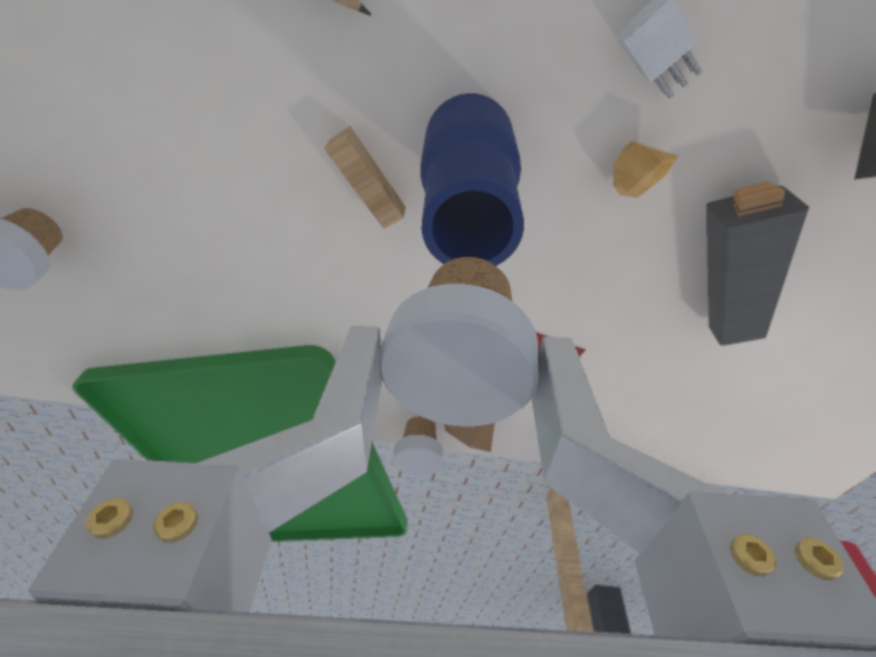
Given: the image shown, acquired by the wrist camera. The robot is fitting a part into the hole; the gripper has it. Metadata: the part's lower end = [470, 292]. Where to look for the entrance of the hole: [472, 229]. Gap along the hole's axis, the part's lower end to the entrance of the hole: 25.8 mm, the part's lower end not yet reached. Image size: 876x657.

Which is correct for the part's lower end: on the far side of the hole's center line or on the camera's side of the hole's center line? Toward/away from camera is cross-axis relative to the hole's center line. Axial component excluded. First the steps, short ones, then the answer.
Leading end at [470, 292], hole at [472, 229]
Gap along the axis ≈ 25.8 mm
Pushed straight in, it lands at [468, 238]
Its miss has a component of 8.8 px away from the camera
Scale that way ≈ 3.11 px/mm
Offset = 8.8 / 3.11 = 2.8 mm
Answer: Far side
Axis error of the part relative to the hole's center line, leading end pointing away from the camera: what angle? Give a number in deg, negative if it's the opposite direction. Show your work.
If it were straight, the part would be seen about 37° from end-on
It's seen about 36° from end-on
Its rear end leans 37 - 36 = 1° towards the camera, so its leading end points away from the camera
Answer: 1
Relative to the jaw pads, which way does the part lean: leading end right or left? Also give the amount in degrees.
6° right
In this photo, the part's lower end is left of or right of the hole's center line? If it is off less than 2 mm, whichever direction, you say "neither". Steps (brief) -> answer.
Leading end at [470, 292], hole at [472, 229]
Gap along the axis ≈ 25.8 mm
Pushed straight in, it lands at [468, 238]
Its miss has a component of 4.1 px left
Scale that way ≈ 3.52 px/mm
Offset = 4.1 / 3.52 = 1.2 mm
Answer: neither
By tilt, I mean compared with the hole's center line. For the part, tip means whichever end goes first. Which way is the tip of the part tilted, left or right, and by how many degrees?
Right, 6 degrees
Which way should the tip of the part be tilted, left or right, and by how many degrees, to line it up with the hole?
Left, 6 degrees
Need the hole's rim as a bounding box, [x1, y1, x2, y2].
[431, 190, 513, 263]
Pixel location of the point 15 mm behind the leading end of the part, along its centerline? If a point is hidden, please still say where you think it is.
[463, 332]
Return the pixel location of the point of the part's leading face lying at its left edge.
[430, 291]
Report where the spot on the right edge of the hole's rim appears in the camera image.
[513, 227]
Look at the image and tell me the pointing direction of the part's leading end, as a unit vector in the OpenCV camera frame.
[0.15, -0.65, 0.75]
